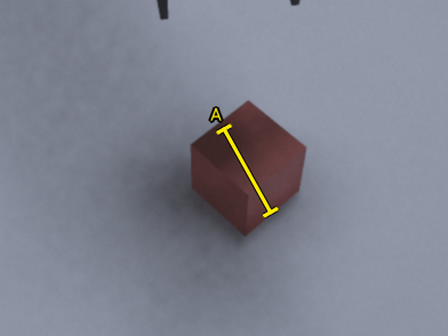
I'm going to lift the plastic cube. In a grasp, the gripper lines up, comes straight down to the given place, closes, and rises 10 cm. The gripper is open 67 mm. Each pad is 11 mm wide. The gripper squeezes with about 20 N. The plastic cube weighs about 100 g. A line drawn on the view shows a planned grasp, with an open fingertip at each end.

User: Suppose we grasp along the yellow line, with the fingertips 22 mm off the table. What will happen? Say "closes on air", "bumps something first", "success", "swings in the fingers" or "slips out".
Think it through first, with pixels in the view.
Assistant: Open fingertips: [224, 129] and [270, 212]
Way in: clear.
The fingers overlap it by 27 mm from their tips.
Width at the pads: 54 mm
Once gripped, the pads press on it about 20° from head-on.
Weight: about 100 g
Center of mass: [246, 168], 1 mm horizontally from the middle of where it's gripped
The pads can hold that.
Answer: success
